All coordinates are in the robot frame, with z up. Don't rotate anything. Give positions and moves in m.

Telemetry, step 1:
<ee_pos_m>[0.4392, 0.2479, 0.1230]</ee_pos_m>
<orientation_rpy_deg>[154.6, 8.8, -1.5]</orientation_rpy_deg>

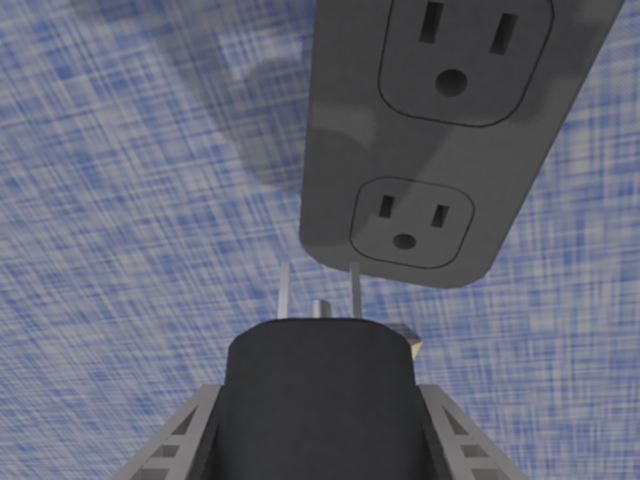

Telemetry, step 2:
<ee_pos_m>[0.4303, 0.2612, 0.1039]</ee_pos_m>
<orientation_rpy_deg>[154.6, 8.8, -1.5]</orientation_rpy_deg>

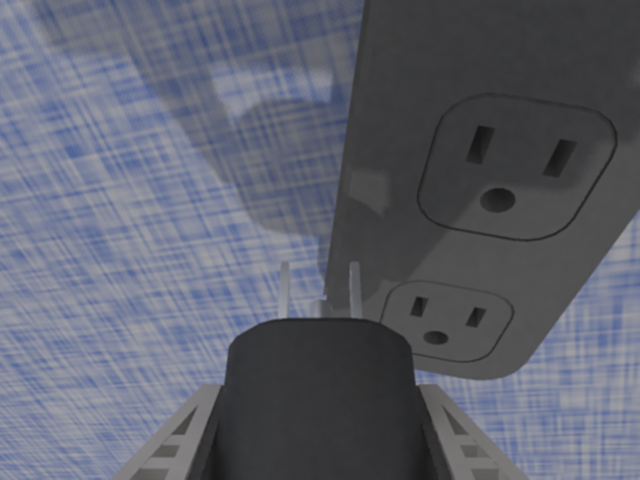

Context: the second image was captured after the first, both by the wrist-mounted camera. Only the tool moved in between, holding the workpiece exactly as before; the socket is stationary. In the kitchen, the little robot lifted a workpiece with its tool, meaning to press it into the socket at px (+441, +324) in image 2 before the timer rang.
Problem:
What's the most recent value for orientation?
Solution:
[154.6, 8.8, -1.5]
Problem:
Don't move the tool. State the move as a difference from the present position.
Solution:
[0.0000, 0.0000, 0.0000]
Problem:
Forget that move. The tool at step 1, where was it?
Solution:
[0.4392, 0.2479, 0.1230]
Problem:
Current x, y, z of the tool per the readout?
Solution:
[0.4303, 0.2612, 0.1039]
